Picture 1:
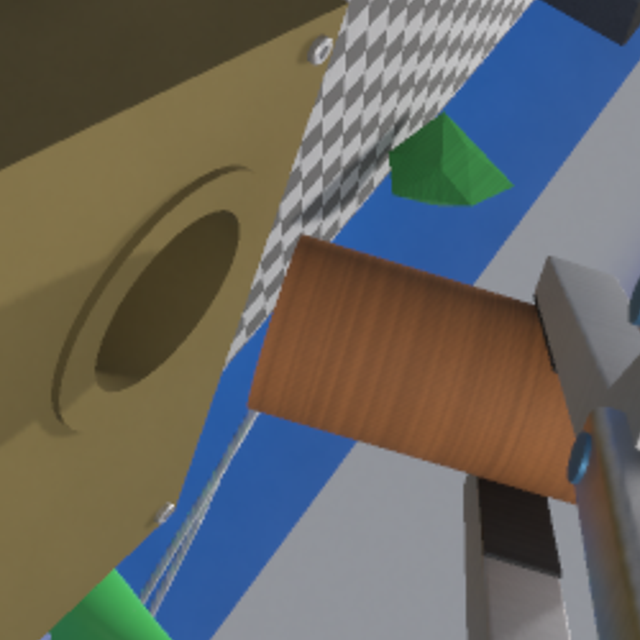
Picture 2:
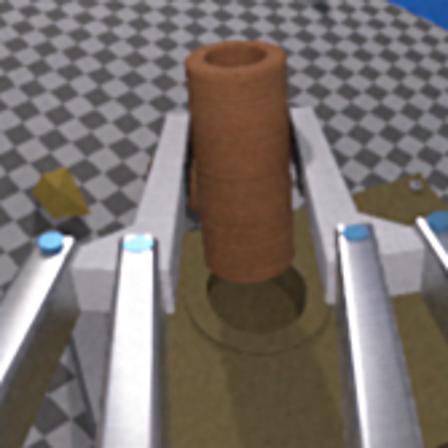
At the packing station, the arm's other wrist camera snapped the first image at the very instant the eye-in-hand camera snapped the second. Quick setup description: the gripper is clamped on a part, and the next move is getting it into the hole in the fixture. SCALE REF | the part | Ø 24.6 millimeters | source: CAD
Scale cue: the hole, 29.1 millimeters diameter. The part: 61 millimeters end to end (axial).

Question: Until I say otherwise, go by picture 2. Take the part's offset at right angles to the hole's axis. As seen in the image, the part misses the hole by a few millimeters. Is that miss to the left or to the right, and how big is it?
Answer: To the left, 5.3 mm
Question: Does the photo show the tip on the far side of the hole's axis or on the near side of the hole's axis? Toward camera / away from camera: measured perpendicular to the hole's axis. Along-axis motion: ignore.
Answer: Far side
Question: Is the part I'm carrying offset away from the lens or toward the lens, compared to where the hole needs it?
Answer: It's offset away from the lens.
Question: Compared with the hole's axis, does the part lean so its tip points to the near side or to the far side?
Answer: Near side
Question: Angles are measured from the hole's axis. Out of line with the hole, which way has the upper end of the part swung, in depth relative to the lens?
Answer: Away from the lens
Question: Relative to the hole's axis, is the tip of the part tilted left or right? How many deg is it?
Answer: 15.4° right
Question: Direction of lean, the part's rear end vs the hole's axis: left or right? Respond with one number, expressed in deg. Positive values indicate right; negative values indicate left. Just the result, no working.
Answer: -15.4
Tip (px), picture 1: [275, 320]
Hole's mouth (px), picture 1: [171, 301]
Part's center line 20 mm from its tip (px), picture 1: [415, 362]
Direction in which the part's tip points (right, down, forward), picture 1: [-0.95, -0.29, -0.05]
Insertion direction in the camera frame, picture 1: [-0.83, -0.52, 0.21]
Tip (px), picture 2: [249, 254]
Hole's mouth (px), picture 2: [257, 291]
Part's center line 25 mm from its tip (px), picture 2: [244, 181]
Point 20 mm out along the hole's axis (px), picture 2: [269, 255]
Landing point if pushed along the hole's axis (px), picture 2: [242, 277]
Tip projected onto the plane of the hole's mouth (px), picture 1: [202, 270]
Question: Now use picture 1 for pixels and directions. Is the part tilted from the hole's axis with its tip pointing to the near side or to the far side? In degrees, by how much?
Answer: 12.3° to the near side
